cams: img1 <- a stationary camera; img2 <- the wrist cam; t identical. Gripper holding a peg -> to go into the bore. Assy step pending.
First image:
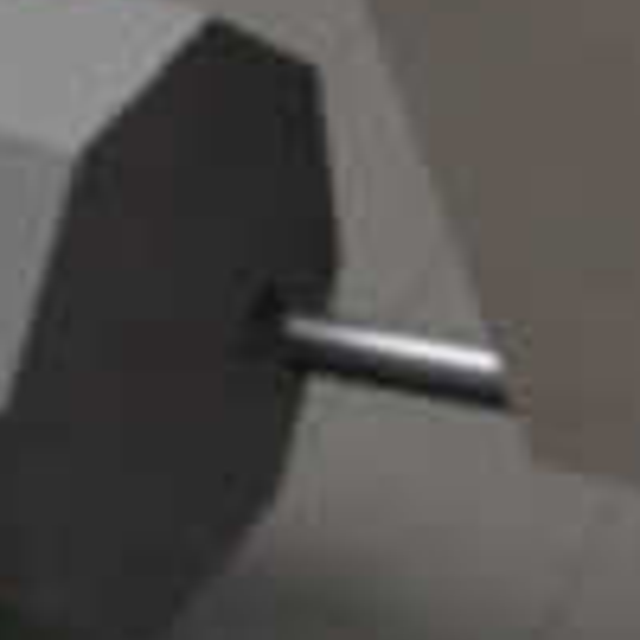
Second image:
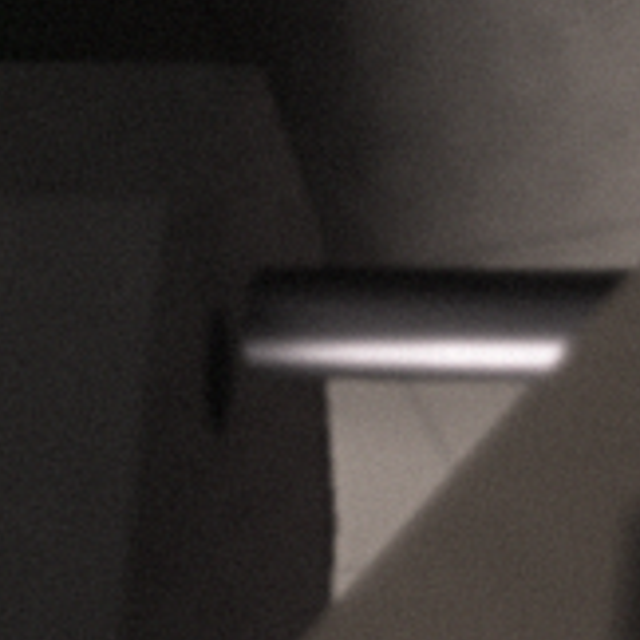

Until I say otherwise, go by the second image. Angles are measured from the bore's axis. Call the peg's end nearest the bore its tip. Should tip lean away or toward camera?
toward

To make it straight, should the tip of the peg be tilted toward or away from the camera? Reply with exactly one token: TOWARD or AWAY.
TOWARD

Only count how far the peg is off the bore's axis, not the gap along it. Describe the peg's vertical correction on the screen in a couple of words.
Move it down

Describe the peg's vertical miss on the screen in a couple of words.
Too far up
